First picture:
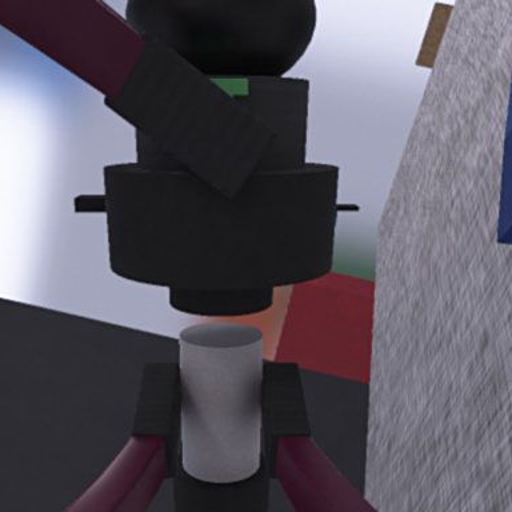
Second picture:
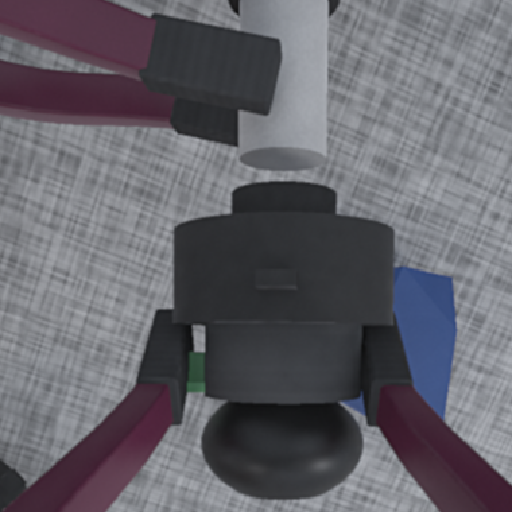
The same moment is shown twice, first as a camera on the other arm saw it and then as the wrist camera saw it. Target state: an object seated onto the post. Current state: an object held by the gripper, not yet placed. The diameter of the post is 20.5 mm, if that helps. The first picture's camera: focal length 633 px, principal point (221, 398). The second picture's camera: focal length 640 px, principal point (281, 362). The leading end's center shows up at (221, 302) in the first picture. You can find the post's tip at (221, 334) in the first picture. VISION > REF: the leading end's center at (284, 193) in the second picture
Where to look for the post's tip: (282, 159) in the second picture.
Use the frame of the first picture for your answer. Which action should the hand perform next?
It's lined up and straight, so push it straight on.
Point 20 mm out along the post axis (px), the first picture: (221, 251)
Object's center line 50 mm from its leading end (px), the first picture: (221, 69)
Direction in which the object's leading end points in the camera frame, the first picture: [0.00, 0.92, 0.40]
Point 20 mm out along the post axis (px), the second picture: (281, 245)
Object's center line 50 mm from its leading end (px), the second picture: (282, 405)
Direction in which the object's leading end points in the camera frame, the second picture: [0.01, -1.00, -0.03]
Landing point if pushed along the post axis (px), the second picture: (284, 159)
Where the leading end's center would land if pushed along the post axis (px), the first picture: (221, 333)
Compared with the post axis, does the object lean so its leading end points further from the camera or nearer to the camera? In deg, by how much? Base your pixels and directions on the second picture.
0 degrees
